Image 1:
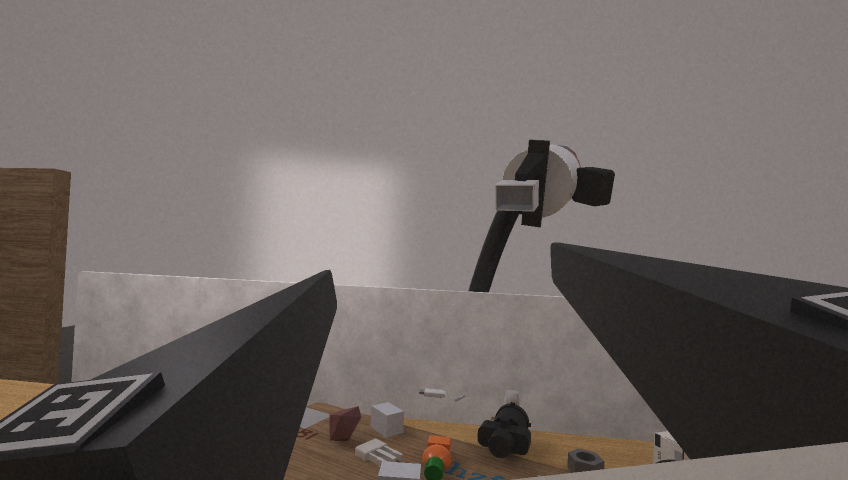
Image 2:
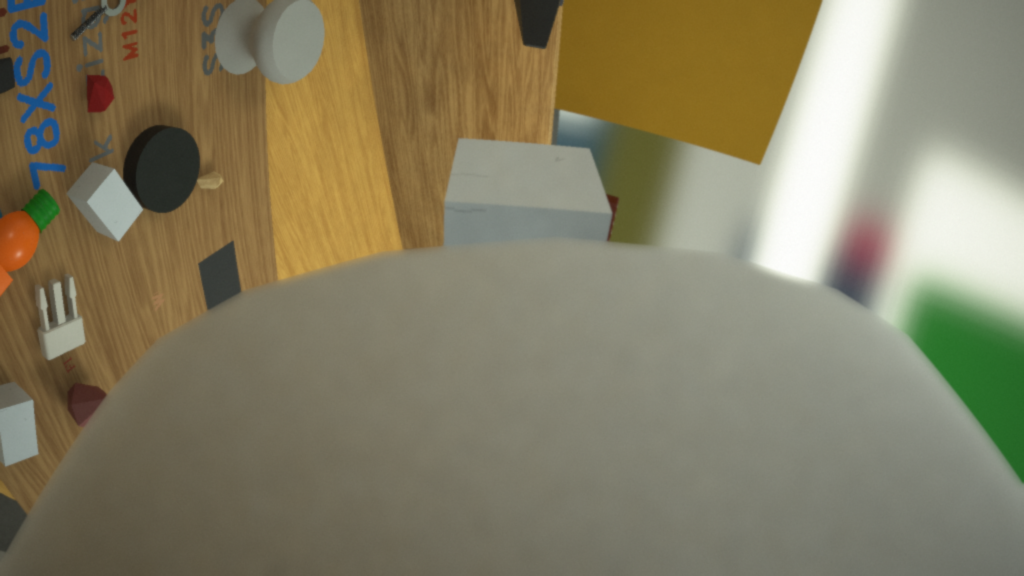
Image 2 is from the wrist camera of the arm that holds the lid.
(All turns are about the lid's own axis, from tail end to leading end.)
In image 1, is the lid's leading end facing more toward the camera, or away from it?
toward
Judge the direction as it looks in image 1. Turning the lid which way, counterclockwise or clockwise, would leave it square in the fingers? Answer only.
clockwise
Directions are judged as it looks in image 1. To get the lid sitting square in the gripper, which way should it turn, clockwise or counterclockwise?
clockwise
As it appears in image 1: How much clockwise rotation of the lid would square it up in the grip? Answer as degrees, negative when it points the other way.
4.6
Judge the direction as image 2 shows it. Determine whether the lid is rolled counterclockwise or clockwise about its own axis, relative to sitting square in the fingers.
clockwise
